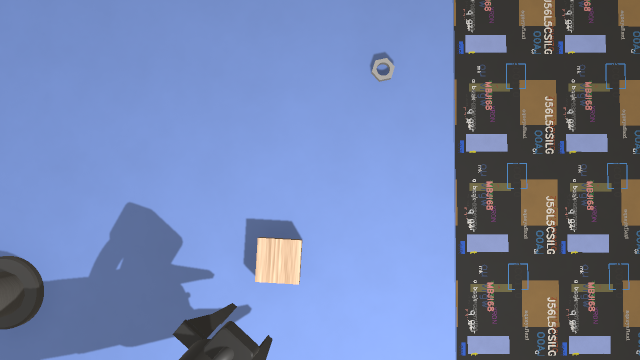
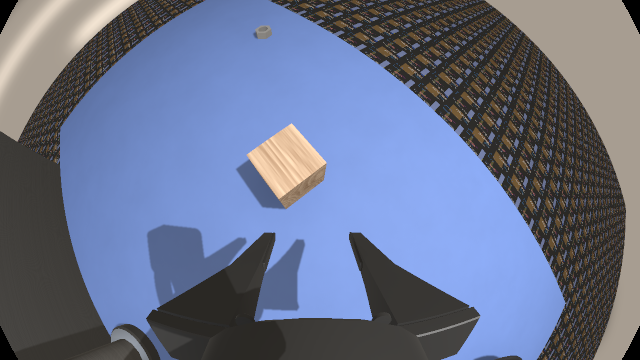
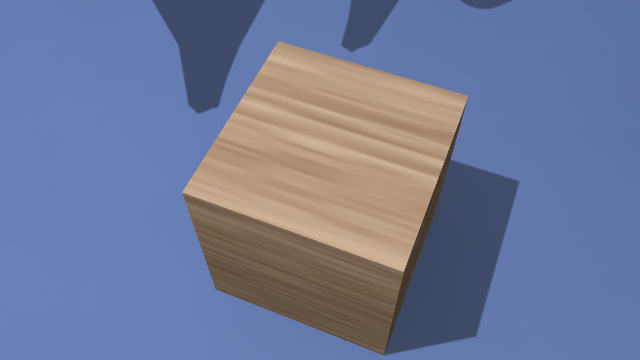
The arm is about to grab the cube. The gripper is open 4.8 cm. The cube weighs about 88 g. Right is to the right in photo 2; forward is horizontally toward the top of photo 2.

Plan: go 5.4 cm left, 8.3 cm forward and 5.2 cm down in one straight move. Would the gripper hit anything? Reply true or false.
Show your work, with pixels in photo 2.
Path of the gripper's tip: (312, 236) to (258, 151)
Height above the table: 9.0 cm to 3.8 cm
After 7.9 cm, a finger hits the cube at (297, 171).
Answer: true
